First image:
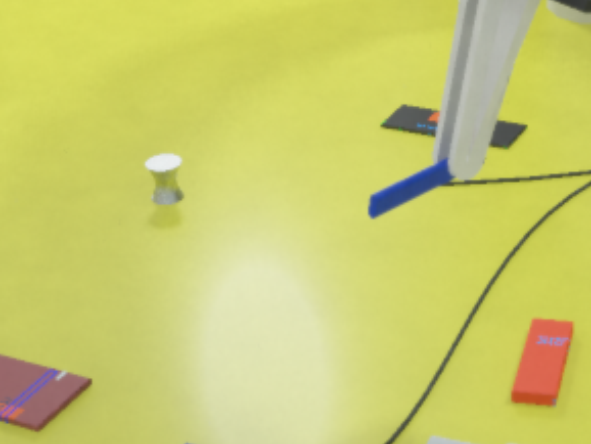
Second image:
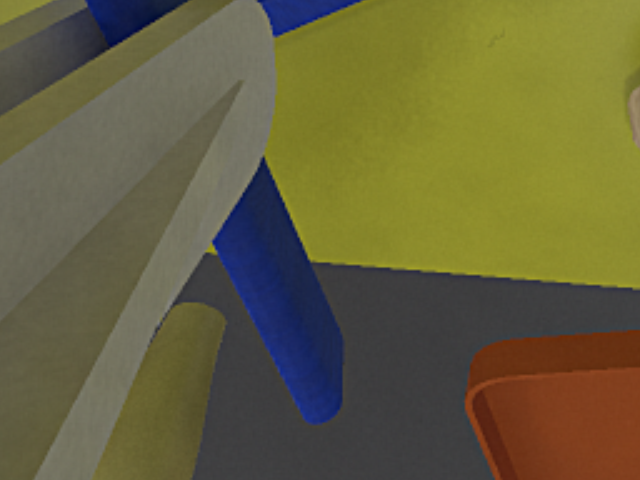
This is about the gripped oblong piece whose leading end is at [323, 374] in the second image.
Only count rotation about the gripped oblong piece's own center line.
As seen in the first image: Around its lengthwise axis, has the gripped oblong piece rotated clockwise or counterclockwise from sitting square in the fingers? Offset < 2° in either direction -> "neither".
clockwise
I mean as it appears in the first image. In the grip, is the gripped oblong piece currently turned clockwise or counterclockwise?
clockwise
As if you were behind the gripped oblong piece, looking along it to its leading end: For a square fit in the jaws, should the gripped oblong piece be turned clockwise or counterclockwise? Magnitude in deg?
clockwise, 14.3°
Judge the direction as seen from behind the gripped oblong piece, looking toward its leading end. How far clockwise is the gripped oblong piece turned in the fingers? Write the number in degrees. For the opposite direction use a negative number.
-14.3
